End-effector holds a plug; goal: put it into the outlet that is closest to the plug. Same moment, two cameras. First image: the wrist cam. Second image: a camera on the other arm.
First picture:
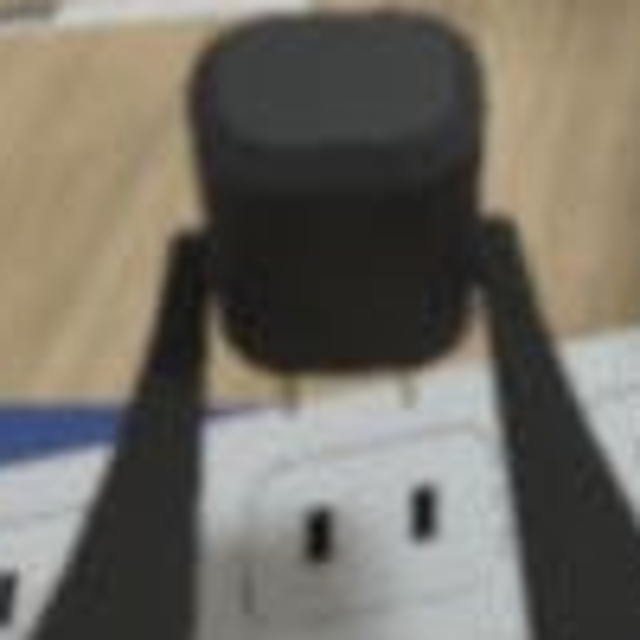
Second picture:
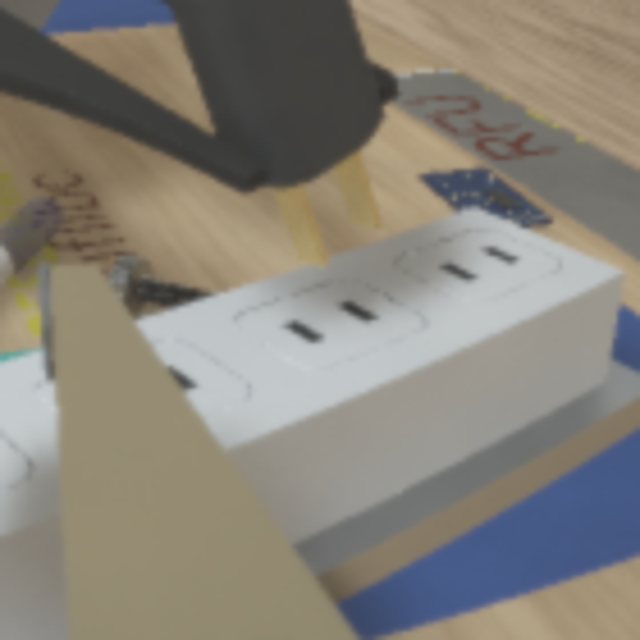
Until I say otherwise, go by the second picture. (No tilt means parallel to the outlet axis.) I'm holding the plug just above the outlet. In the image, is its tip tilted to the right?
Yes
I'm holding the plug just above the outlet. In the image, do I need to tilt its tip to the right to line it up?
No
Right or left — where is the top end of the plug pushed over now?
It is pushed over to the left.
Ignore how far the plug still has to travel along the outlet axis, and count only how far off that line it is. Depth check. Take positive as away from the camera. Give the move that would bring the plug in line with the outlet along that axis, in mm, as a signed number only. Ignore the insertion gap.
+6
